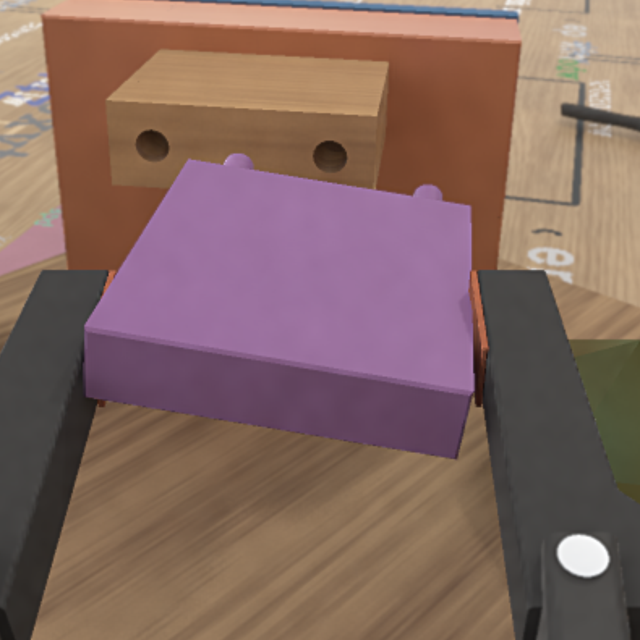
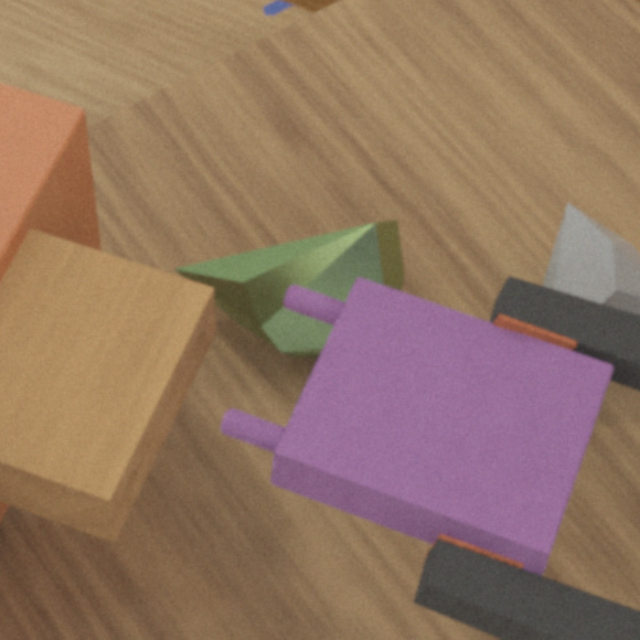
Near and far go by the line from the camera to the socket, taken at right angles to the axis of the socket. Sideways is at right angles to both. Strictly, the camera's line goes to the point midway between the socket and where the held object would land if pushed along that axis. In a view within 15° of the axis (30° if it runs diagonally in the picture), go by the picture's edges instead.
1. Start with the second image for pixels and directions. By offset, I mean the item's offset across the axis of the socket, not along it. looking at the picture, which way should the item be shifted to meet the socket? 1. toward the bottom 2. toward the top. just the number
1

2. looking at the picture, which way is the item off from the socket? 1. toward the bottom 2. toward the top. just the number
2

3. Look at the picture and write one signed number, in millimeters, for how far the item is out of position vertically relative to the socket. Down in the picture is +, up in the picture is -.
-15 mm

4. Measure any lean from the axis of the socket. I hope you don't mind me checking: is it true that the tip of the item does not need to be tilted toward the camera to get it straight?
Yes

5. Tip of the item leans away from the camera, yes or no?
No

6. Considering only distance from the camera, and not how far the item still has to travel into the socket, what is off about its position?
It is too far from the camera

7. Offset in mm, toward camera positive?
-9 mm

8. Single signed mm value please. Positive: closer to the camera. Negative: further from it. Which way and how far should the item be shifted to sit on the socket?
9
